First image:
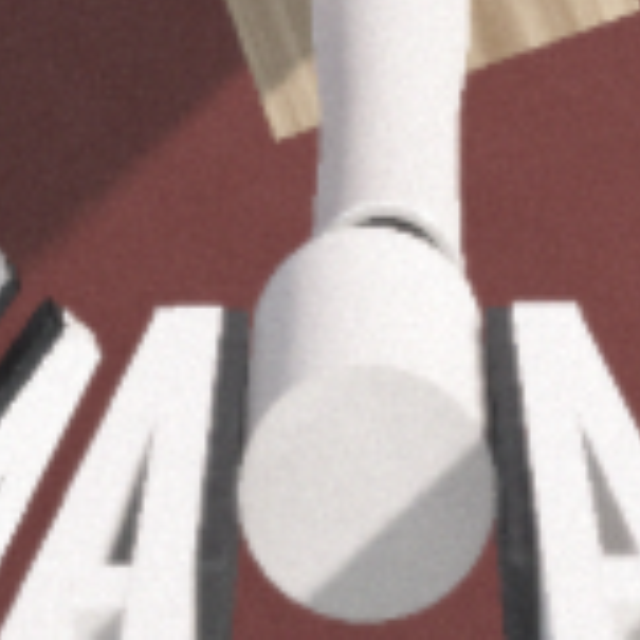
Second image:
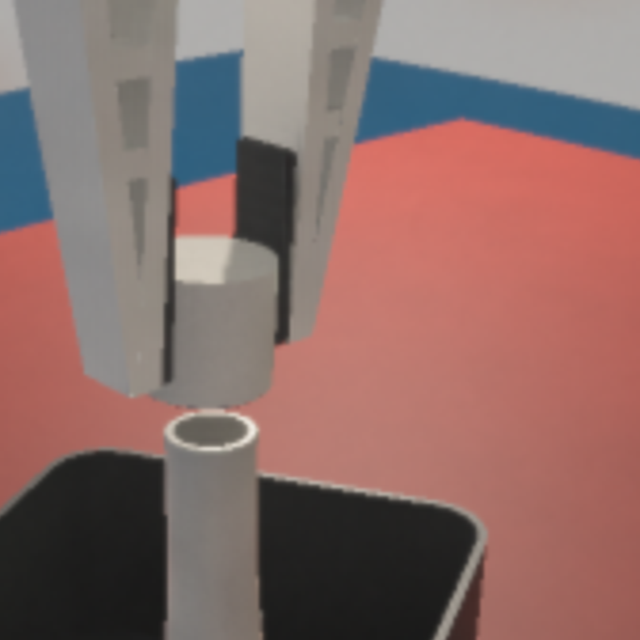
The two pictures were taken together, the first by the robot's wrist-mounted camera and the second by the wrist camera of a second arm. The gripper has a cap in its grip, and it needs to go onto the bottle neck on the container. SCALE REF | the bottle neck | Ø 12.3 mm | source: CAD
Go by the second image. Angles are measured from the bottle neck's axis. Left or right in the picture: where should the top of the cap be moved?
Left
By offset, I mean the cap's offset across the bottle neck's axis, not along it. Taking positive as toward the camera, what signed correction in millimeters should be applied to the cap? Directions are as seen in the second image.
-1.1 mm
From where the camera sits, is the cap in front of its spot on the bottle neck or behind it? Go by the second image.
in front
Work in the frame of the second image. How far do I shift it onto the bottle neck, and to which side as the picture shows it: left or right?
0.8 mm to the right
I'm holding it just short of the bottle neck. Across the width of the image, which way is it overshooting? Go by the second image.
To the left.
